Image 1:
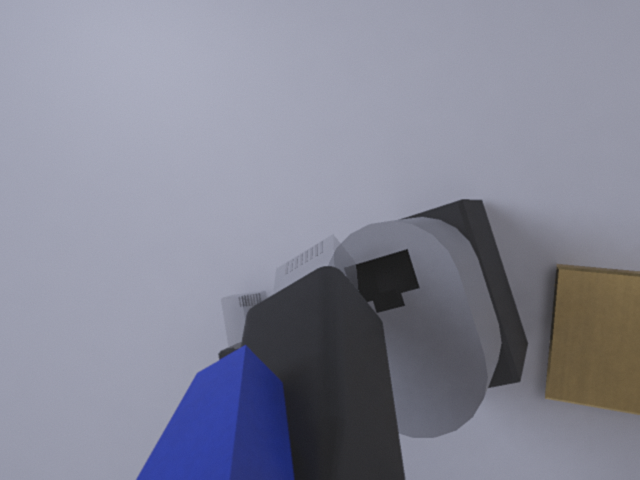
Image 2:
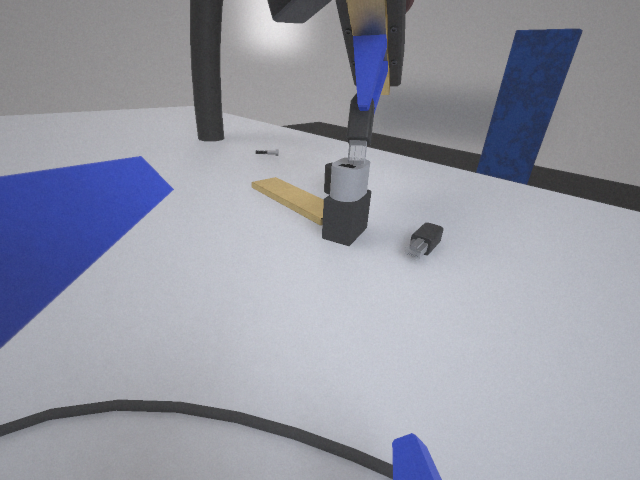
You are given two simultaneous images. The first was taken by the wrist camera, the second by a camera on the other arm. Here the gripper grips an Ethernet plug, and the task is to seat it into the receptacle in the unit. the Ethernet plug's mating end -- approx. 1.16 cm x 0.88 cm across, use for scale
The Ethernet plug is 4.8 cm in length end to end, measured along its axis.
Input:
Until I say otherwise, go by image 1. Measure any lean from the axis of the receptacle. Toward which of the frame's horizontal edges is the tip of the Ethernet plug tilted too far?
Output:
Toward the top edge
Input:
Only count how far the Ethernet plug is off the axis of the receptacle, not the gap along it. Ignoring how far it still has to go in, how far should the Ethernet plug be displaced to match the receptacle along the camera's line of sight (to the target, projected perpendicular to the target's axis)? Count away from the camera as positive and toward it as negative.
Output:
-8.4 mm
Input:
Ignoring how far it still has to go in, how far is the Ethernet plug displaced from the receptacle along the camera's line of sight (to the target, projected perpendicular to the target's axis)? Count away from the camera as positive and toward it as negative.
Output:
+8.4 mm
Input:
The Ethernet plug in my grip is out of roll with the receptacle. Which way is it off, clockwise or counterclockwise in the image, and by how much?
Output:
Counterclockwise, by 11.8°.
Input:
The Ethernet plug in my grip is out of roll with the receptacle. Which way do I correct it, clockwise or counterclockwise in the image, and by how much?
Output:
Clockwise, by 11.8°.
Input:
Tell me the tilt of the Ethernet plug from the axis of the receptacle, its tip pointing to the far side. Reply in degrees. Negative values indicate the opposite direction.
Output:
11.1
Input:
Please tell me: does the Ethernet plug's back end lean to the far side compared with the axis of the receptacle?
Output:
No
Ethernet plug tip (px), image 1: (315, 264)
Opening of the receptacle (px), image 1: (381, 277)
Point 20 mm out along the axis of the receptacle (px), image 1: (340, 295)
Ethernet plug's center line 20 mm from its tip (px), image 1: (314, 342)
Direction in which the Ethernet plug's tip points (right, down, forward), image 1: [0.01, -0.50, 0.87]
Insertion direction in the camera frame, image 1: [0.39, -0.06, 0.92]
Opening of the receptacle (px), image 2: (347, 166)
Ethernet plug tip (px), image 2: (356, 162)
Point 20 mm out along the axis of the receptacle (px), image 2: (349, 138)
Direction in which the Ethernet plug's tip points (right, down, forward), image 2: [-0.12, 0.99, -0.08]
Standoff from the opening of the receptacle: 5.3 mm
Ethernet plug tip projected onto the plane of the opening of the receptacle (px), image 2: (355, 169)
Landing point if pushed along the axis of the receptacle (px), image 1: (327, 261)
